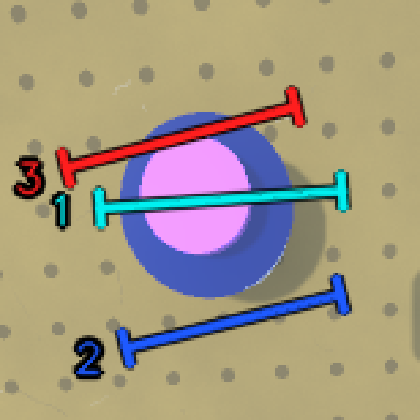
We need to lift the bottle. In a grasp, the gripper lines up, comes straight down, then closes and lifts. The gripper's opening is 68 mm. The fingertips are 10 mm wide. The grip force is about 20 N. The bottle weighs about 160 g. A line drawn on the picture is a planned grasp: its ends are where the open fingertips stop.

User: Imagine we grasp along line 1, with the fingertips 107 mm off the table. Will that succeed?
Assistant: Yes.
